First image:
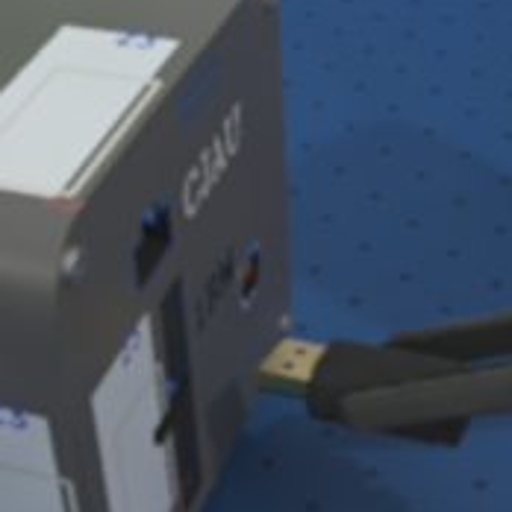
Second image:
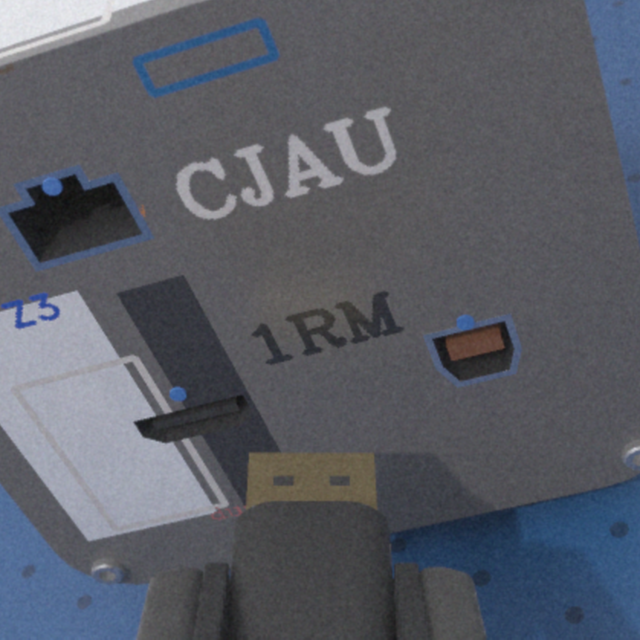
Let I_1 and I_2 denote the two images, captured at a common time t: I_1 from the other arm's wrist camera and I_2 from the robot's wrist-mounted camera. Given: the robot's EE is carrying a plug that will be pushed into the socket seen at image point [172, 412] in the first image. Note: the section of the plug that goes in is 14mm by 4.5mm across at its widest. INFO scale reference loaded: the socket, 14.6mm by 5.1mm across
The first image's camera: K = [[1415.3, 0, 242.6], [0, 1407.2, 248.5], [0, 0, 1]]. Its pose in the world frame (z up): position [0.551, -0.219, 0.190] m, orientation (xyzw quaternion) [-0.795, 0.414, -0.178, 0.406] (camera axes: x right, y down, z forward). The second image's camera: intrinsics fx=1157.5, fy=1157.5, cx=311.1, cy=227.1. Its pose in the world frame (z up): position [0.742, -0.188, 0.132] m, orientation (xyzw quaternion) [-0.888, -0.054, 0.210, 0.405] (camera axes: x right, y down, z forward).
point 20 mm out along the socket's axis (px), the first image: [293, 439]
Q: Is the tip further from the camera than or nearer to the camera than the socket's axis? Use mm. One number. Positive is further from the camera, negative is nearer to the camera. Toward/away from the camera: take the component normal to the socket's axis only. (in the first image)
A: +10.8
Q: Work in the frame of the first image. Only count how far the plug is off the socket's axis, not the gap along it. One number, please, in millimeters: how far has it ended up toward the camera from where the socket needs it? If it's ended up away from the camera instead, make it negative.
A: -10.8 mm
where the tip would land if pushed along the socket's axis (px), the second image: [311, 395]
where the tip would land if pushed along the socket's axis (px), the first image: [207, 353]
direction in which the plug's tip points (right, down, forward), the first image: [-0.94, -0.17, 0.31]
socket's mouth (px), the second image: [195, 421]
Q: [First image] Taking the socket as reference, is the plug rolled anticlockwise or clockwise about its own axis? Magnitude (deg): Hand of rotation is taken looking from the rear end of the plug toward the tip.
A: clockwise, 19 degrees
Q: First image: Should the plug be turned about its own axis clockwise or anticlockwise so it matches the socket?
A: anticlockwise
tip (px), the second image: [311, 464]
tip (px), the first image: [268, 366]
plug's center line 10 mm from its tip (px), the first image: [327, 378]
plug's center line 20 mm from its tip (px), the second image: [311, 620]
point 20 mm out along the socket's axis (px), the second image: [180, 558]
